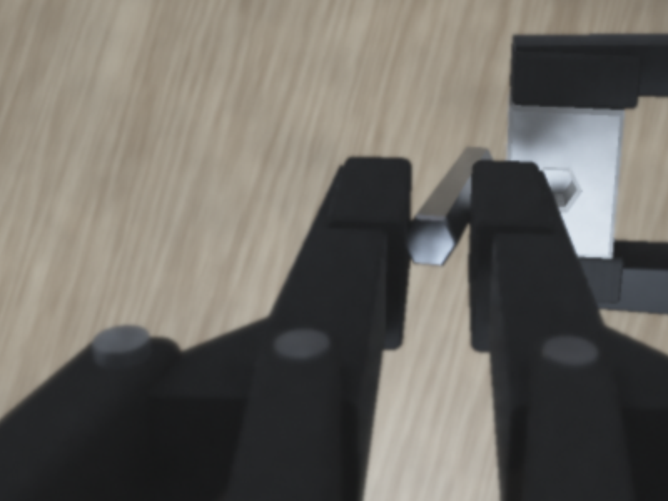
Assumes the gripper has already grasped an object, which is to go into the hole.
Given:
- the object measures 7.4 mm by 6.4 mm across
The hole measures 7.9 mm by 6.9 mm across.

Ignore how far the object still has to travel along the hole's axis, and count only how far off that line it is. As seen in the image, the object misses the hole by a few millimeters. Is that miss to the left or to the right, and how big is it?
To the left, 14.0 mm

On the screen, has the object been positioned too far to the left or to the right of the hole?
It has been positioned too far to the left.

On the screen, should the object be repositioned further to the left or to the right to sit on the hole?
It should be repositioned further to the right.

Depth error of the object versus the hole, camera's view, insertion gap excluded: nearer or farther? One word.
nearer

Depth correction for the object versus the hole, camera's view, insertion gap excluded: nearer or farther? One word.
farther

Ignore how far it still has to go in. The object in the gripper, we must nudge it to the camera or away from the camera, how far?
Away from the camera, 5.3 mm.

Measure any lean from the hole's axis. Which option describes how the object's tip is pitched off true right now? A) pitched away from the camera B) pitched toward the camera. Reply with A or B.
A

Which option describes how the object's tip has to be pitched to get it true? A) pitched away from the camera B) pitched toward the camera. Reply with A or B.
B

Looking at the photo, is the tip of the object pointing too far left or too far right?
It's pointing too far right.

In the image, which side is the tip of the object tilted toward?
Right
